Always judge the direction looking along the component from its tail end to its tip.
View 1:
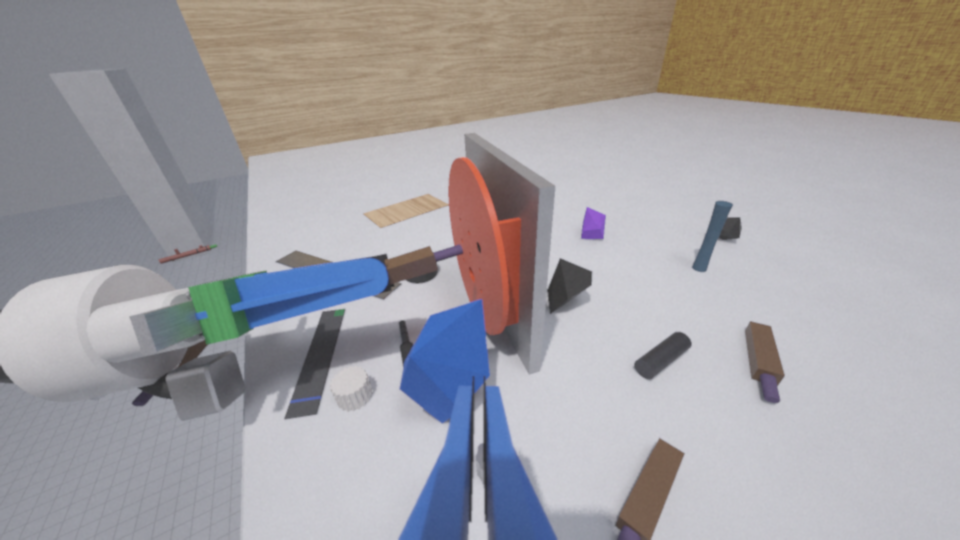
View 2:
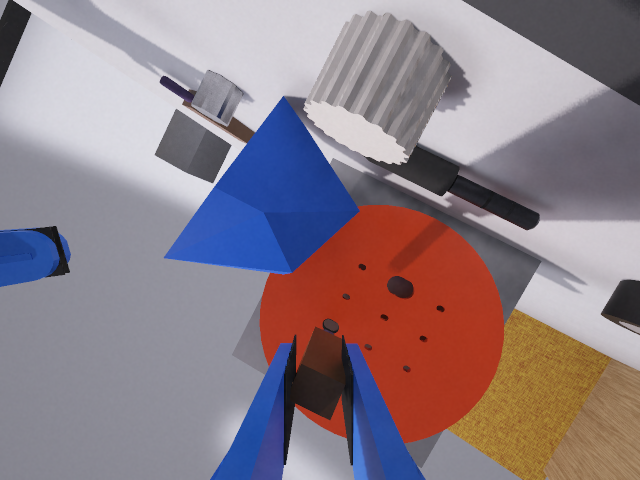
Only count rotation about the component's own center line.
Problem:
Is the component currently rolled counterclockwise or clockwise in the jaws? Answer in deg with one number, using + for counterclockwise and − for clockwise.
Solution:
-23
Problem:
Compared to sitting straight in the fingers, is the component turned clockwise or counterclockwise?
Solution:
clockwise
